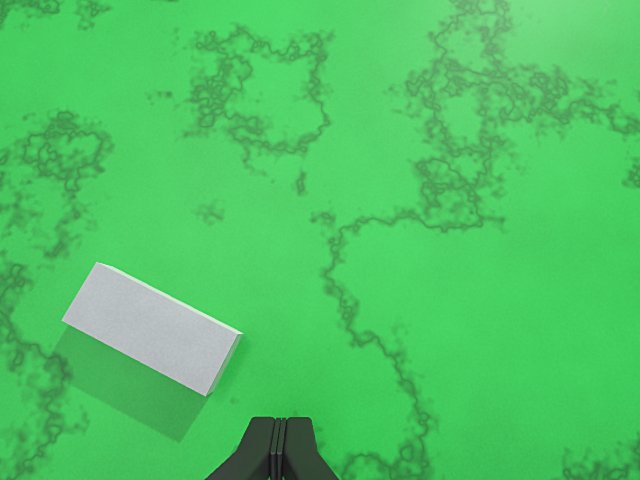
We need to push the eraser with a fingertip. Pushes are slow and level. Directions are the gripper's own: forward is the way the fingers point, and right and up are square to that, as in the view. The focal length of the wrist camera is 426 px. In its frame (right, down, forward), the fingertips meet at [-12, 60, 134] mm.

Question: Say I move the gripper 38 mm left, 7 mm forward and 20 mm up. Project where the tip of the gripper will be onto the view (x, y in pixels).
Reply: [164, 359]

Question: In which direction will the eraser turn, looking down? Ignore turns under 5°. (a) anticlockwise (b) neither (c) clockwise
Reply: c

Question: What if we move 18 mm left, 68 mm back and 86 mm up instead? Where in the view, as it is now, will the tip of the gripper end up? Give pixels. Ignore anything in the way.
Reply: [99, 114]

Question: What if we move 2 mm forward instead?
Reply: [281, 427]
